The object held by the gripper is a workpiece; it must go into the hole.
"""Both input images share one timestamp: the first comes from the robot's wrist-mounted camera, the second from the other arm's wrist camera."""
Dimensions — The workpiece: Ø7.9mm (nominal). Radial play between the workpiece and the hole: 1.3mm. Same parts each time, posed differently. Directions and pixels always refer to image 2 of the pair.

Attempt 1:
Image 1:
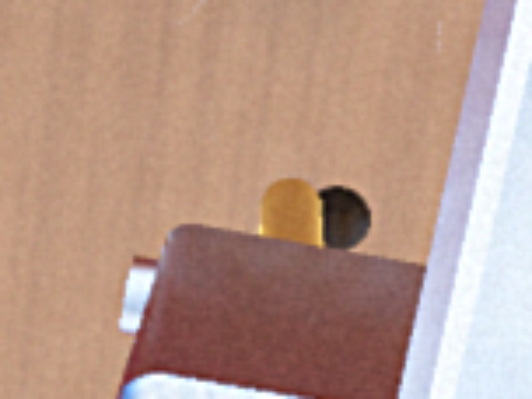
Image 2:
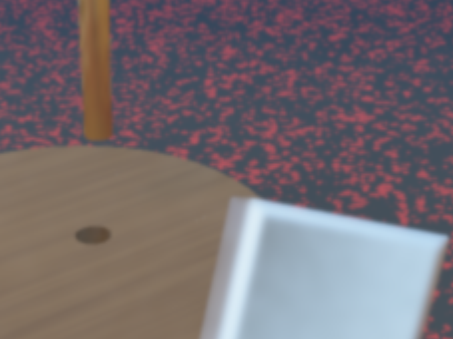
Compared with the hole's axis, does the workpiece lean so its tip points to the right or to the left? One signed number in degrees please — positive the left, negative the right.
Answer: +1

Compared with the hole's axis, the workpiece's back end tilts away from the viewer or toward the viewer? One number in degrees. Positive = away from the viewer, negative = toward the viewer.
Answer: 0

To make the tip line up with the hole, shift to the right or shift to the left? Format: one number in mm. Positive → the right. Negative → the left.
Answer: -2.9

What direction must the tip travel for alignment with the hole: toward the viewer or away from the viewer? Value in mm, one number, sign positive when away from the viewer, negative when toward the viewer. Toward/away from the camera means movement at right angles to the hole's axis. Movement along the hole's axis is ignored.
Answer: -11.3
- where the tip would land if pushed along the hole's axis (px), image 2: [102, 215]

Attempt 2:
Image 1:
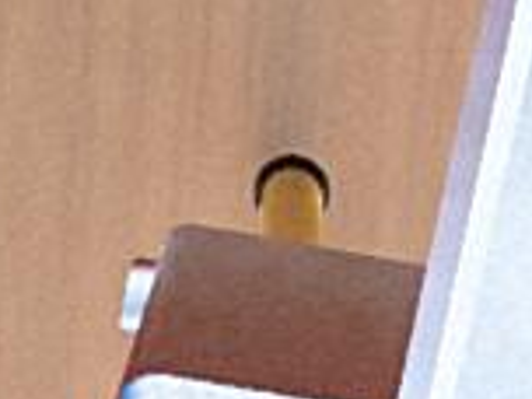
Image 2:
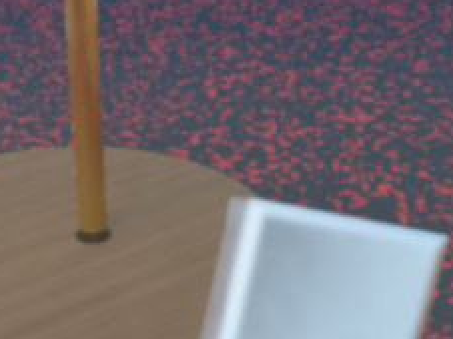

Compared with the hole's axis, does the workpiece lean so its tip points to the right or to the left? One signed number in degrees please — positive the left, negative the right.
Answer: 0

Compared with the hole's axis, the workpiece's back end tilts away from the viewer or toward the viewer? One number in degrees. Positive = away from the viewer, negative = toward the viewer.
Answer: 0

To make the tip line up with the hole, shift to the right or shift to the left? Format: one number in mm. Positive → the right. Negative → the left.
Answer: 0.0

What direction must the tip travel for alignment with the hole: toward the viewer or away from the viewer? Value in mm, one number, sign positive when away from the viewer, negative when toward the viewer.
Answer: 0.0
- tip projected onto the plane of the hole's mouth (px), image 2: [93, 235]
